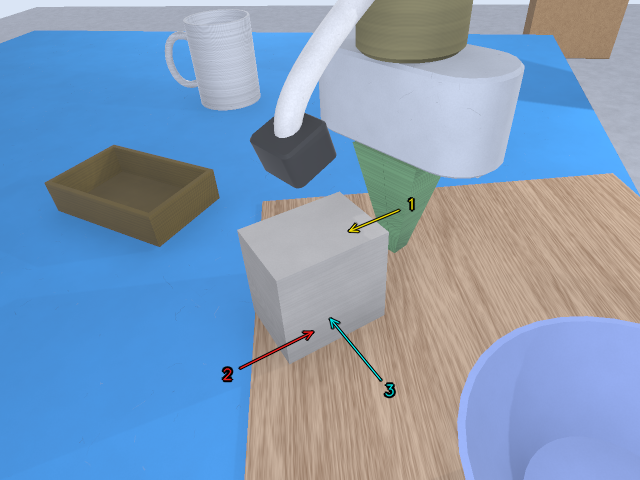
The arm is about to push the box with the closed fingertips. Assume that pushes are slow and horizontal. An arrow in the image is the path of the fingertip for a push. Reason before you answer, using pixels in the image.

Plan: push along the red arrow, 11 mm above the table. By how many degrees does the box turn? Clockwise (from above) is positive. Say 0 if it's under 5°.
Center of mass: [315, 275]
Path: [240, 368] to [312, 332]
Looking along the push, its line passes 22 mm right of the center of mass.
Pushing on the right turns it counterclockwise.
Answer: -15
